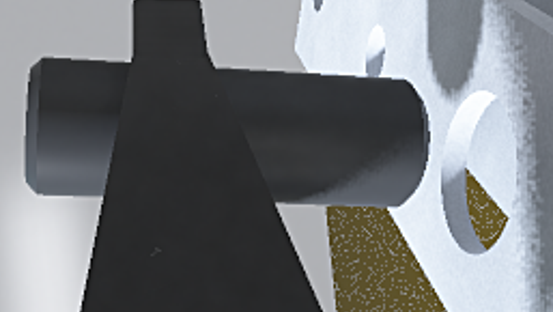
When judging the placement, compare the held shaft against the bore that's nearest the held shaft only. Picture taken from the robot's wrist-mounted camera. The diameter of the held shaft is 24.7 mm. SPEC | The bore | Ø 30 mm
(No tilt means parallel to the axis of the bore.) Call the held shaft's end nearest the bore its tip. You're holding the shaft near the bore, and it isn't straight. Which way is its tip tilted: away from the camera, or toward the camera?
away

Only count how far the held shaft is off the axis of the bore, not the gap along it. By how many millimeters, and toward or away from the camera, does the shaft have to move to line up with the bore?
7.6 mm toward the camera.

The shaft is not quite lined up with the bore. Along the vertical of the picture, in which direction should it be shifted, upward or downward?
Downward

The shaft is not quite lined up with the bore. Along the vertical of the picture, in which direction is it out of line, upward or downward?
Upward

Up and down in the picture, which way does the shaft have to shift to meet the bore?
Down
